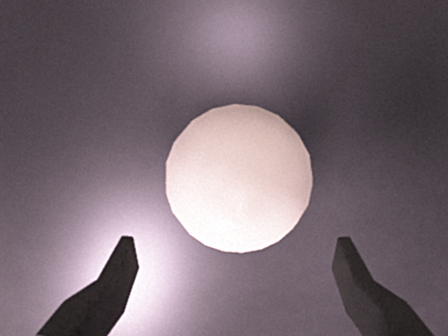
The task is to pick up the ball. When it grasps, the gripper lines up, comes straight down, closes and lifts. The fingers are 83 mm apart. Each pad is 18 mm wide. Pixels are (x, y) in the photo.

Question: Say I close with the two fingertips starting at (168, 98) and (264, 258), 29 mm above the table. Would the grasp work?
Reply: Yes.
